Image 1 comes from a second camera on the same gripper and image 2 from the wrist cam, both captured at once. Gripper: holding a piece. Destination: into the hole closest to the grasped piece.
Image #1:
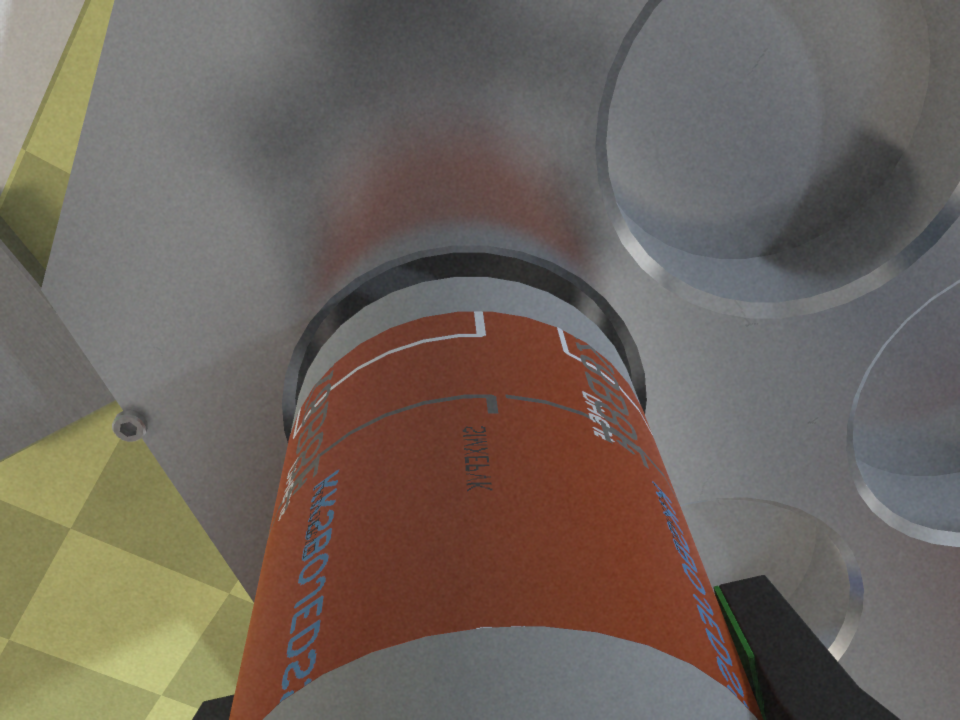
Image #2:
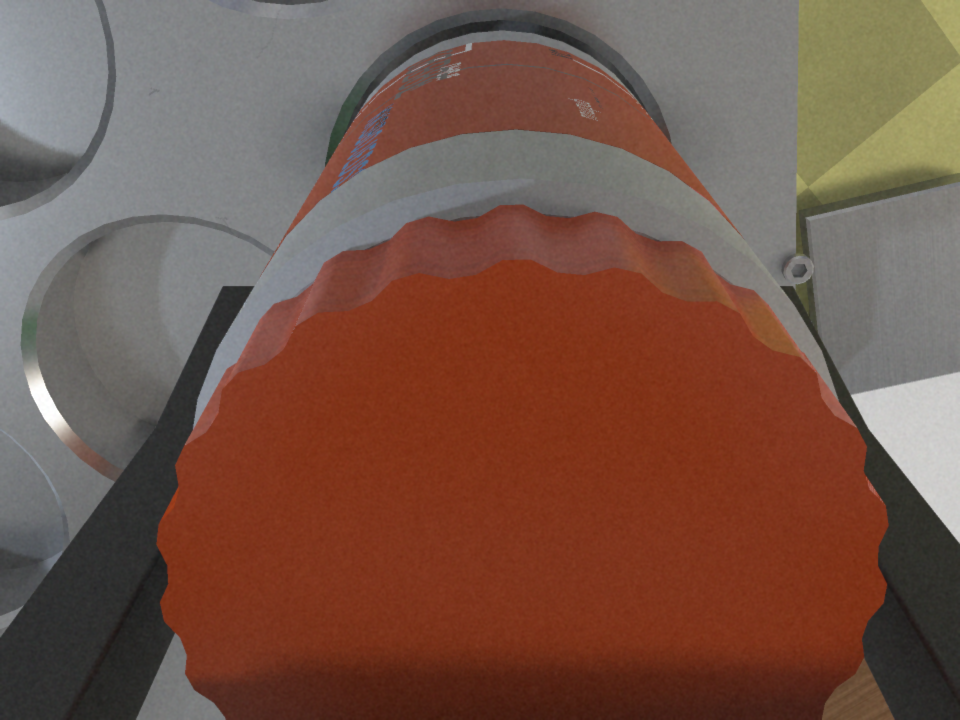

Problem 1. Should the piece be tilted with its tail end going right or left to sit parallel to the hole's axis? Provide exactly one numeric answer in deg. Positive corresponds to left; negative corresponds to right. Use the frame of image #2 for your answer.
0
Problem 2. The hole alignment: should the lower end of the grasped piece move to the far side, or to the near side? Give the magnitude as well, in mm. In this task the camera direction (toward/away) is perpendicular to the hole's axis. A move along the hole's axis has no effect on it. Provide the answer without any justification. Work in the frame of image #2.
0.1 mm to the far side
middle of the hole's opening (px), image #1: [466, 415]
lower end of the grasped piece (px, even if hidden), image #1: [466, 426]
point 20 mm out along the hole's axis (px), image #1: [472, 484]
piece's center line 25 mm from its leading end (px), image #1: [474, 518]
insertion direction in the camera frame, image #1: [-0.06, -0.48, 0.87]
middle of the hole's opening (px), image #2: [499, 194]
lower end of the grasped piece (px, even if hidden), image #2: [500, 199]
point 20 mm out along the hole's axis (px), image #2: [501, 229]
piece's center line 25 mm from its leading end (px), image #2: [503, 246]
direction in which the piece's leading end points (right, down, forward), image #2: [0.00, -0.44, 0.90]
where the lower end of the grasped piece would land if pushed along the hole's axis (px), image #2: [500, 194]
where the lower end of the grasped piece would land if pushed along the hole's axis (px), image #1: [466, 415]
